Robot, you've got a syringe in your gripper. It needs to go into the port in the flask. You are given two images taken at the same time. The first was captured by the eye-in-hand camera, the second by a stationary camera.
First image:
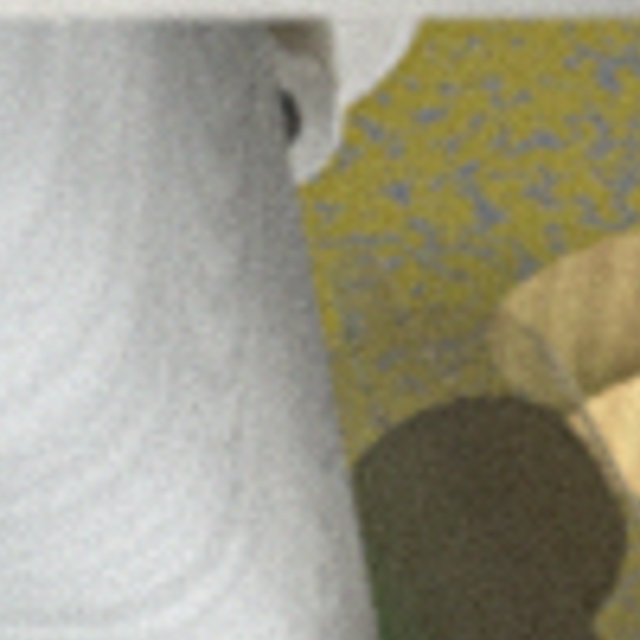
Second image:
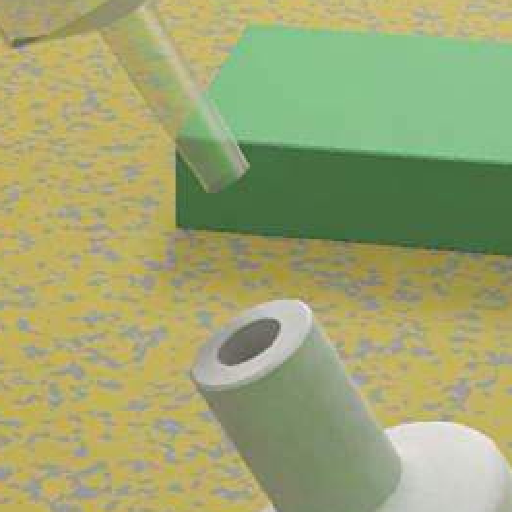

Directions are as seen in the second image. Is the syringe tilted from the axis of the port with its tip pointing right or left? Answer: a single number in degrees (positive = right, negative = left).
1
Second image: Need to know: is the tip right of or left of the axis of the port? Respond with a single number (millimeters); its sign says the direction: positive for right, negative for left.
6.4
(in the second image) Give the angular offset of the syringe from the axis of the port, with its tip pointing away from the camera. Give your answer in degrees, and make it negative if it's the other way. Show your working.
If it were straight, the syringe would be seen about 67° from end-on
It's seen about 78° from end-on
Its tail end leans 78 - 67 = 11° away from the camera, so its tip points toward the camera
Answer: -11
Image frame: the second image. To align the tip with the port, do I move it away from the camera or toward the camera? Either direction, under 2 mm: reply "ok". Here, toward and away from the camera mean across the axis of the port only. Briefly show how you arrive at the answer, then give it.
The second image: tip at (228, 179), port at (249, 341)
The first image: tip at (354, 274), port at (258, 121)
Let g be the gap along the axis, d the offset away from the second image's camera, and s the offset to the right in the second image
s ≈ 6.4 mm
In the second image it looks 14.0 mm out along the axis: 0.89 g + 0.45 d - 0.01 s = 14.0
In the first image it looks 6.7 mm across the axis (right is positive): 1.0 d + 0.06 s = 6.7
Solving: g = 12.6 mm, d = 6.3 mm
Answer: toward
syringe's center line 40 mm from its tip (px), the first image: (504, 591)
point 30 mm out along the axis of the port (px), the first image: (271, 346)
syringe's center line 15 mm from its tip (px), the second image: (144, 44)
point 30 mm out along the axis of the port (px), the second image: (88, 85)
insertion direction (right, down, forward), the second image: [0.47, 0.76, 0.45]
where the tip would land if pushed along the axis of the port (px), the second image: (290, 281)
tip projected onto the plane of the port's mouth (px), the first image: (345, 185)
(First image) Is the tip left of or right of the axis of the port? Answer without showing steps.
right
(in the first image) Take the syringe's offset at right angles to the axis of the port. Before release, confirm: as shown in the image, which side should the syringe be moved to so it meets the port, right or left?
Left
